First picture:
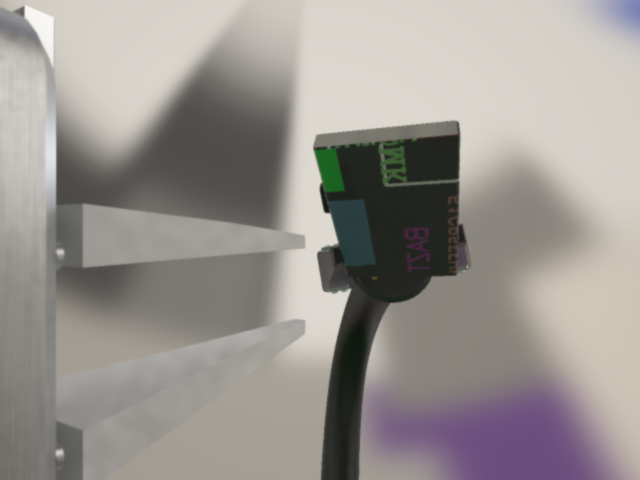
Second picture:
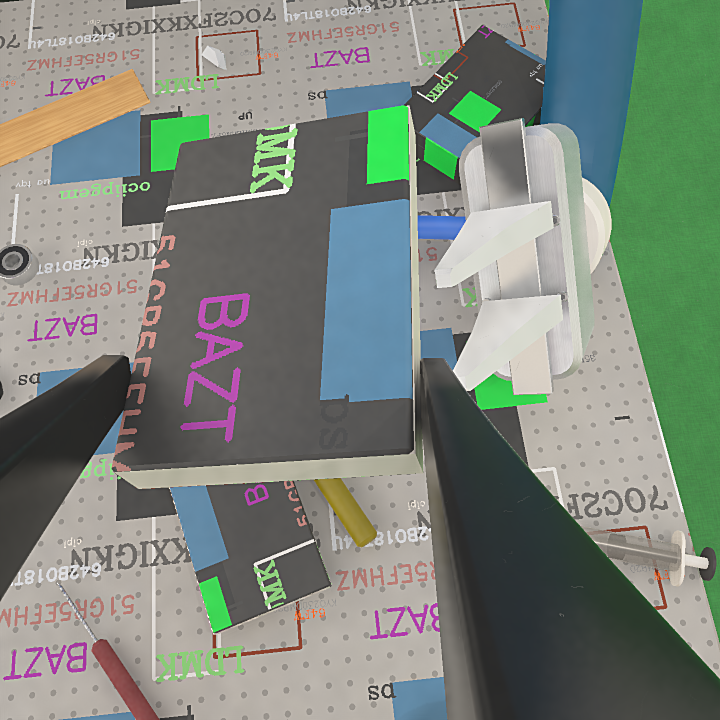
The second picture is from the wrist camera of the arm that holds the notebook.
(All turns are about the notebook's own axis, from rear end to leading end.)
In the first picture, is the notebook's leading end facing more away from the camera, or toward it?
Toward
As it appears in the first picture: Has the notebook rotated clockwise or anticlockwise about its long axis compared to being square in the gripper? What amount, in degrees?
Clockwise, 11°
